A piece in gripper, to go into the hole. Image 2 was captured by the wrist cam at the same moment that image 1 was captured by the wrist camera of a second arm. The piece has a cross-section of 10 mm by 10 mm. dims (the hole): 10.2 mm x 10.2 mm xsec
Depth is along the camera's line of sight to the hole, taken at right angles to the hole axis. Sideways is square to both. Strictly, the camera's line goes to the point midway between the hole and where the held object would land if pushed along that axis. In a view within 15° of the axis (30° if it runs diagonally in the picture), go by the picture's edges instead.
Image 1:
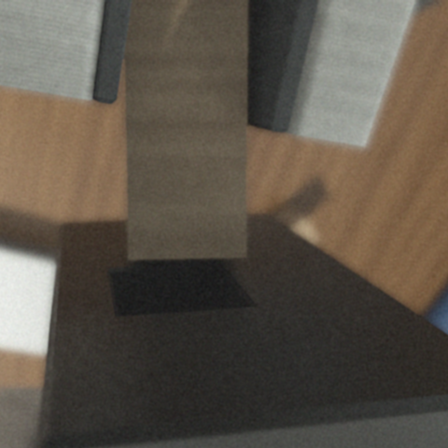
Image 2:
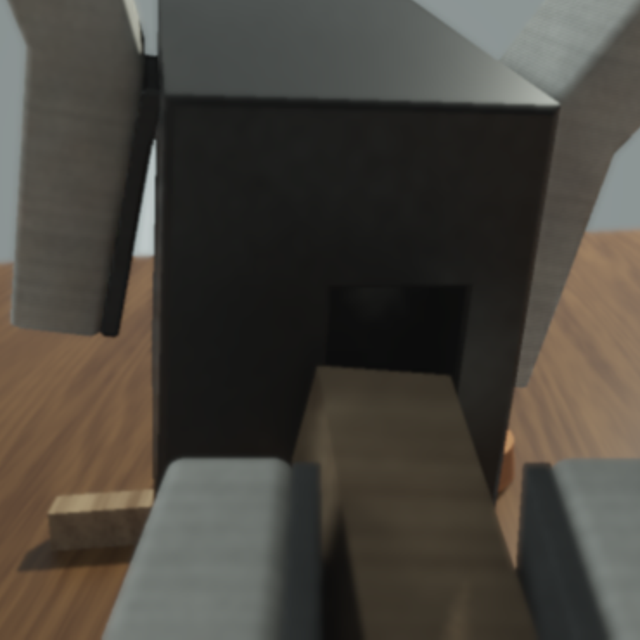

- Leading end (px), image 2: (369, 421)
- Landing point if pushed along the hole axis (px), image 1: (182, 263)

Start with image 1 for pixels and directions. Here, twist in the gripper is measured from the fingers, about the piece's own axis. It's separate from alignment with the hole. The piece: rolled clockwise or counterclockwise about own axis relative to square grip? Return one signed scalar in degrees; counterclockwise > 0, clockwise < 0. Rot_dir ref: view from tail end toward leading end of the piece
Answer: -13

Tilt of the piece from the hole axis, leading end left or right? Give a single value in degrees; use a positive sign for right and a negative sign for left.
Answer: 1
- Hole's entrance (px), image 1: (174, 285)
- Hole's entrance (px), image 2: (394, 350)
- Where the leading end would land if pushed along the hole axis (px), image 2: (365, 412)
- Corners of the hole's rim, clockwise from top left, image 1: (110, 268), (218, 262), (252, 305), (119, 314)
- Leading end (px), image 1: (182, 252)

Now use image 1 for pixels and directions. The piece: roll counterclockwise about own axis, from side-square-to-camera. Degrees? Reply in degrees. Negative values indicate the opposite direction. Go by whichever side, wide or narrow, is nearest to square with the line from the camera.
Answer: 5

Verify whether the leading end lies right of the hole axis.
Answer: Yes

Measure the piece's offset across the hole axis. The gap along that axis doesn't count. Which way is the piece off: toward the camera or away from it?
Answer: Away from the camera, 5.5 mm.

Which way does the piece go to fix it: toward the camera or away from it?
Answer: Toward the camera, 5.5 mm.

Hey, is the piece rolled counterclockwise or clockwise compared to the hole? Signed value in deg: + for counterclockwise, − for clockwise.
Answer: -6
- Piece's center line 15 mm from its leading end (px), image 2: (408, 599)
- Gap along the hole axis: 1.2 mm

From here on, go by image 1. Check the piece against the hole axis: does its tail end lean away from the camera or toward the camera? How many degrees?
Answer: Away, 12 deg

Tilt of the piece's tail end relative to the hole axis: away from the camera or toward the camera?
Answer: Away
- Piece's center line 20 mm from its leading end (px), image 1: (180, 28)

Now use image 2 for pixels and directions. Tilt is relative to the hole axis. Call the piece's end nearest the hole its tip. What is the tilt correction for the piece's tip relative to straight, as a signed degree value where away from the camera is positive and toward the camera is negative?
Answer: +10°

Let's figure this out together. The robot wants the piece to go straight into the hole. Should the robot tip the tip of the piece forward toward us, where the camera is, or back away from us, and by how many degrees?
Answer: Back away from us, 10 degrees.
